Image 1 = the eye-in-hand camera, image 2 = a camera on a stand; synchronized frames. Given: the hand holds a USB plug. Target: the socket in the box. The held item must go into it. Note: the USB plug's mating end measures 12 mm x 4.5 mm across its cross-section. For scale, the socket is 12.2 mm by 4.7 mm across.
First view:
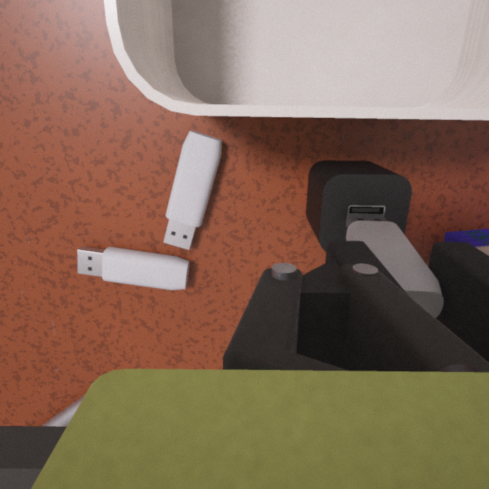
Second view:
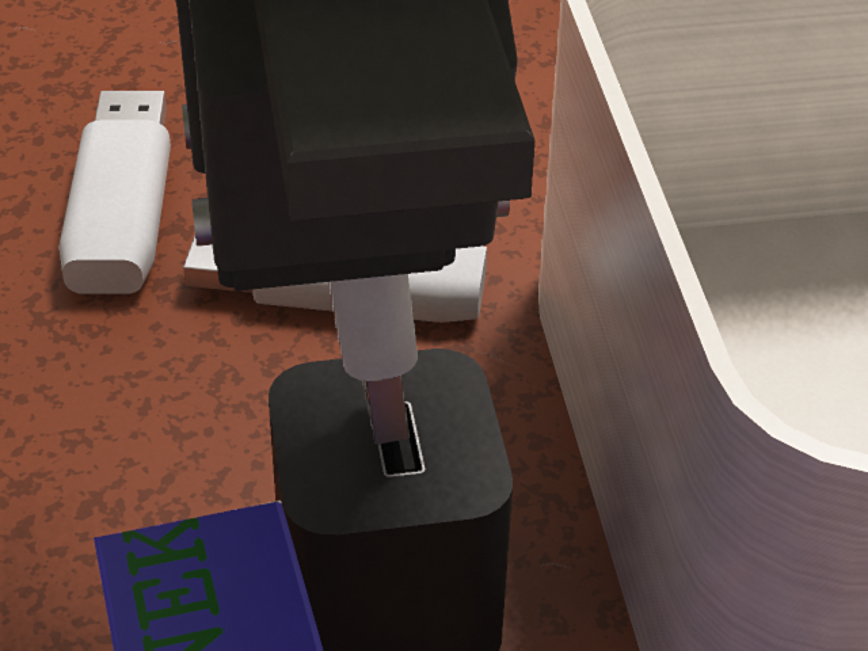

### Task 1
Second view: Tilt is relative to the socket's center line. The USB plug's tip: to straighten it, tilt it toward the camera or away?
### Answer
Away, by 3.8°.
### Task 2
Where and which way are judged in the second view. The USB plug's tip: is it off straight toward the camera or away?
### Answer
Toward, by 3.8°.
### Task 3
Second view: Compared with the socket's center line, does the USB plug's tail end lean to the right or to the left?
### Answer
left
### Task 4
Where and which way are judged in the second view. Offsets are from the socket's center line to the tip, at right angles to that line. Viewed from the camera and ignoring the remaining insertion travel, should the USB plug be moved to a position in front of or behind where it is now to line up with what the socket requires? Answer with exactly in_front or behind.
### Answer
in_front
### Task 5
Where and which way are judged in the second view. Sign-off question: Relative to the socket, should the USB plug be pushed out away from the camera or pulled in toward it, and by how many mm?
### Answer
In toward the camera, 1.4 mm
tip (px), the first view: (364, 219)
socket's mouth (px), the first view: (366, 213)
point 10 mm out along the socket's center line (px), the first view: (375, 221)
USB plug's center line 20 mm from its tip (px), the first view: (378, 245)
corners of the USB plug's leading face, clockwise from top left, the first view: (347, 212), (383, 214), (380, 226), (345, 224)
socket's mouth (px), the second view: (397, 438)
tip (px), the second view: (385, 411)
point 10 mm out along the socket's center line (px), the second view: (397, 384)
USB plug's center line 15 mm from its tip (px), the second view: (373, 323)
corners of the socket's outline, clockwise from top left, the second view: (373, 406), (408, 403), (423, 471), (386, 475)
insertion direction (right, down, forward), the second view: [-0.02, 0.72, 0.69]
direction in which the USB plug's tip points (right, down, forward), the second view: [0.08, 0.76, 0.64]
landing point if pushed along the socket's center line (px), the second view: (386, 430)
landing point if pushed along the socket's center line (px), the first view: (361, 216)
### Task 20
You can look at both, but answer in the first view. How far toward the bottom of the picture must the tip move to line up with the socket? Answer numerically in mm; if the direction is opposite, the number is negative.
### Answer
-1.3
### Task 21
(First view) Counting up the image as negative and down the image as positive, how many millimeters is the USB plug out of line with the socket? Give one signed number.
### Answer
+1.3 mm
